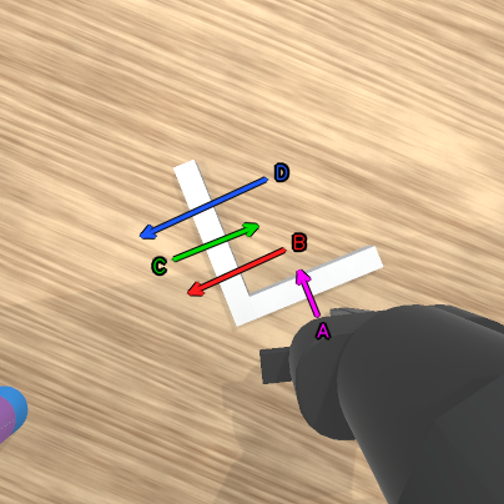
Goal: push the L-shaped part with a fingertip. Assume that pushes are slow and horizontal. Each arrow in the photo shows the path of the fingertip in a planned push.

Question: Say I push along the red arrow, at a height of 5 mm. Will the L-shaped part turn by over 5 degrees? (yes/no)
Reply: no

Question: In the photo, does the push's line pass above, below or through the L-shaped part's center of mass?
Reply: Through it

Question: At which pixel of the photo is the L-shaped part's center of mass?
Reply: (259, 259)
